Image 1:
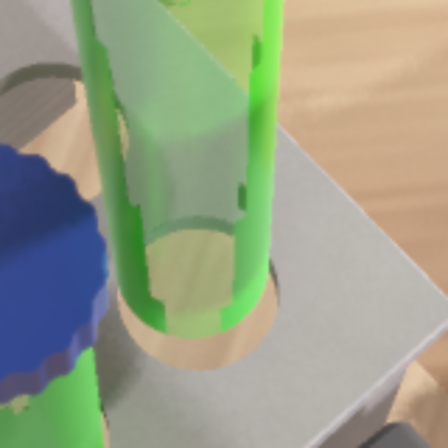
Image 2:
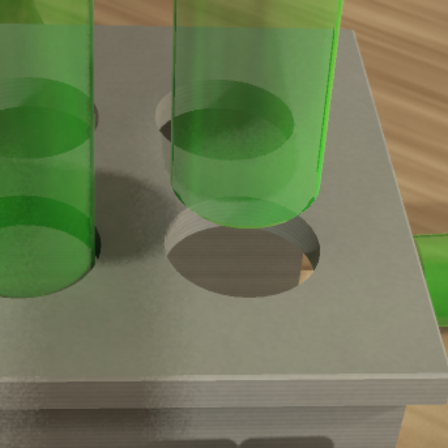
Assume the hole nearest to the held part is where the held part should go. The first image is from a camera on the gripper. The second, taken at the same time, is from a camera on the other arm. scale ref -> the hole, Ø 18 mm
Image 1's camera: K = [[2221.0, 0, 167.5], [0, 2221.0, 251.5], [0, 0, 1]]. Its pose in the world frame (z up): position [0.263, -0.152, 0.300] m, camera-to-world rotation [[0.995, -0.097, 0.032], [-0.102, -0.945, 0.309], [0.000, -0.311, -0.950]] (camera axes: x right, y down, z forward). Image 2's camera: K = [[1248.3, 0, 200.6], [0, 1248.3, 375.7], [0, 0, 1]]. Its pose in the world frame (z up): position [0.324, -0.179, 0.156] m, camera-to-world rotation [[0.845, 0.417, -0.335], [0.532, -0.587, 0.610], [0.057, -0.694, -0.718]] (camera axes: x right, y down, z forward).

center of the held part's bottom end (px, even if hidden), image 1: [191, 267]
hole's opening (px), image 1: [198, 292]
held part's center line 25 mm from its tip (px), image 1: [187, 190]
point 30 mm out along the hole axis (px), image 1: [202, 202]
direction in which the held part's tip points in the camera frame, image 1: [0.03, 0.30, 0.95]
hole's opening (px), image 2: [242, 244]
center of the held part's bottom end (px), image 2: [244, 186]
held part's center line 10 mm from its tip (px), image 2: [250, 109]
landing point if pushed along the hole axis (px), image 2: [239, 239]
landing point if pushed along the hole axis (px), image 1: [190, 288]

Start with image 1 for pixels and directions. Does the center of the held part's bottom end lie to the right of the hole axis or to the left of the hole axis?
left

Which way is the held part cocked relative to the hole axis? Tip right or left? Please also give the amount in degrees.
right, 1.5°

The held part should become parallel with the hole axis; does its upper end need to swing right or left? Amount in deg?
right, 1.5°

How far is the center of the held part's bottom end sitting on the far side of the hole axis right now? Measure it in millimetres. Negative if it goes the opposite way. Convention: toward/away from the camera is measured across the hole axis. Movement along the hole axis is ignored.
0.5

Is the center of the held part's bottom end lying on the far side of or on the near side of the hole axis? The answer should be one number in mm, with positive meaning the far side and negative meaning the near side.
0.5

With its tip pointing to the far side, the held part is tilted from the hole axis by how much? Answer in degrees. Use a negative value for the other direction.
0.4
